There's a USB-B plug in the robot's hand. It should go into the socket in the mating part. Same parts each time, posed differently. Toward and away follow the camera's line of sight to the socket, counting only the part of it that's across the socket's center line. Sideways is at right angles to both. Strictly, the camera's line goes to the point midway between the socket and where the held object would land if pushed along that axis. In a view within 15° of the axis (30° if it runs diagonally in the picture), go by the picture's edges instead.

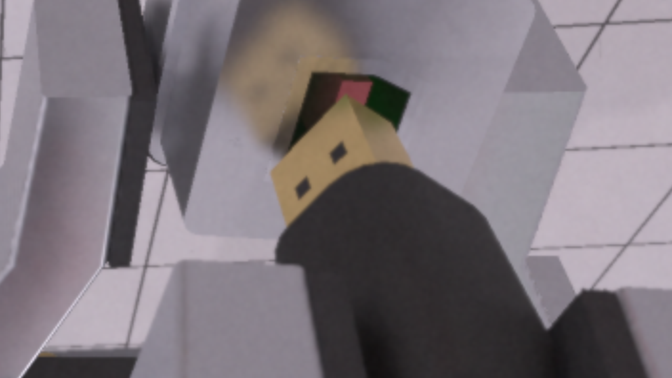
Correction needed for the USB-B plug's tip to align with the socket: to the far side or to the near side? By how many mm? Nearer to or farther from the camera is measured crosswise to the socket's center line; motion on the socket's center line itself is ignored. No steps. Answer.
Near side, 1.0 mm
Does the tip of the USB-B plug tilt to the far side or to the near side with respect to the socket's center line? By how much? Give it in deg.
Far side, 2°
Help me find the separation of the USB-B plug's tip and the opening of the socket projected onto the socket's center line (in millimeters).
2.1 mm

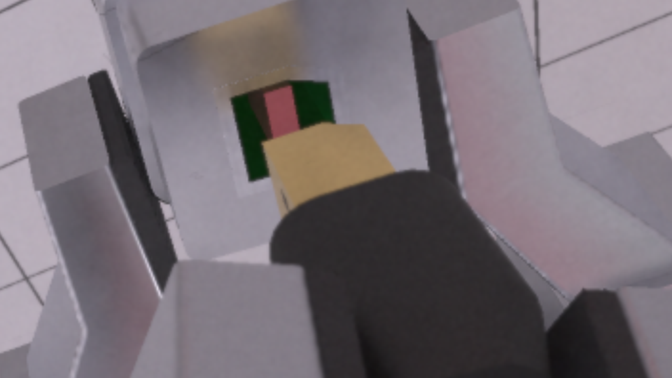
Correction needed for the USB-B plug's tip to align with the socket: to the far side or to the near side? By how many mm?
Far side, 1.2 mm
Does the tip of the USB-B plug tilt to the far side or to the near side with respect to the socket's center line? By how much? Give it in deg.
0°
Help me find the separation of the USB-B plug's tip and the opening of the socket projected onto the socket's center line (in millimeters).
10.5 mm

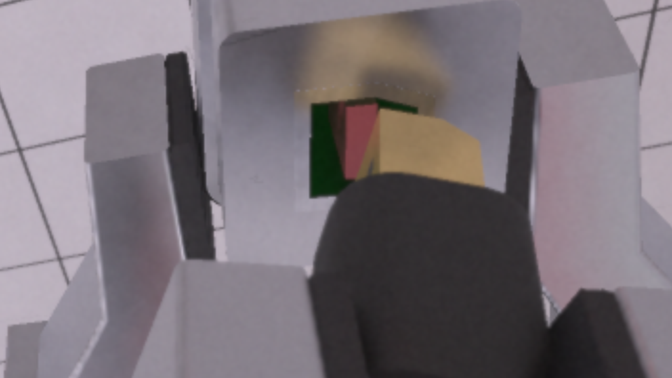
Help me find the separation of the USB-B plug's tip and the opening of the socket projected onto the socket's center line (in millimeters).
4.1 mm

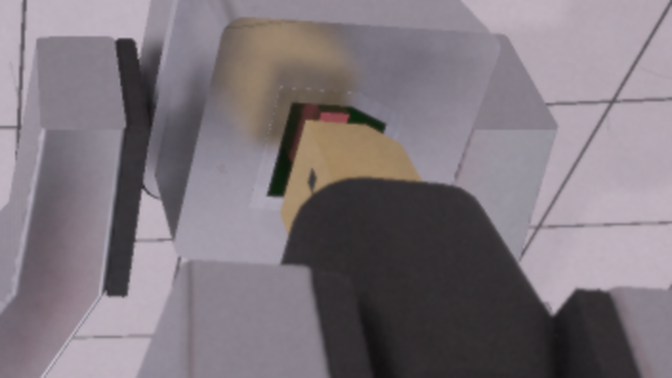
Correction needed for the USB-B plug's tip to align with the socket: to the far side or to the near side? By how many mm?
Far side, 1.6 mm
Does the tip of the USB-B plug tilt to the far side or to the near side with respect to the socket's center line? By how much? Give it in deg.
Far side, 1°
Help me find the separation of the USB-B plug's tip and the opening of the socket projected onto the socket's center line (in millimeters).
5.8 mm

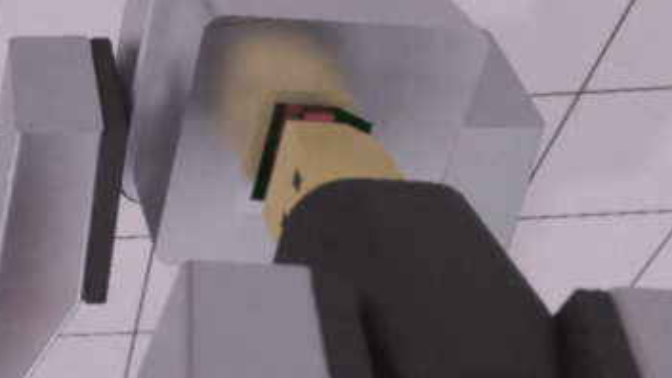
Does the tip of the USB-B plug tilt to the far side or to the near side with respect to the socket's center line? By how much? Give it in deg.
0°
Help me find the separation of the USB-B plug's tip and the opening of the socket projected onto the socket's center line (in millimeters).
2.4 mm
